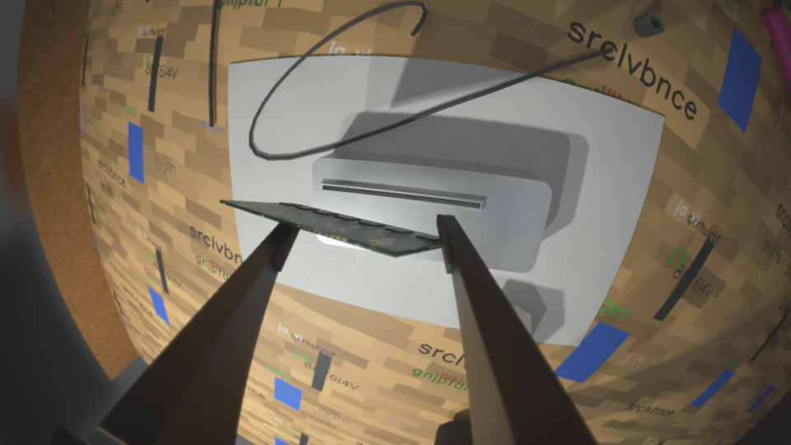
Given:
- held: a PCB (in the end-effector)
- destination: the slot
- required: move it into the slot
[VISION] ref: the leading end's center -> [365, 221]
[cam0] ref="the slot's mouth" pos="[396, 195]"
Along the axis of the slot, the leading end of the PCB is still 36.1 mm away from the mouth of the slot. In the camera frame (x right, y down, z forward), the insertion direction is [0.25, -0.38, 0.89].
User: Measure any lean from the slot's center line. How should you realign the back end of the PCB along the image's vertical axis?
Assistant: Tilt it down
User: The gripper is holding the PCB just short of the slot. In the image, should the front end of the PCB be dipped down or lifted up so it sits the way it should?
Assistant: up
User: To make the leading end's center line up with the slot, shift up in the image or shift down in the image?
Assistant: up
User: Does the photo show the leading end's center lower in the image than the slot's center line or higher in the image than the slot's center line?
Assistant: lower
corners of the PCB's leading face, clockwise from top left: [303, 205], [453, 239], [452, 243], [303, 207]
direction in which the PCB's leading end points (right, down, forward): [0.49, 0.00, 0.87]
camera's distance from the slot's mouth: 18.2 cm
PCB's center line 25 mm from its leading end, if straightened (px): [346, 242]
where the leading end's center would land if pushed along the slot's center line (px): [385, 199]
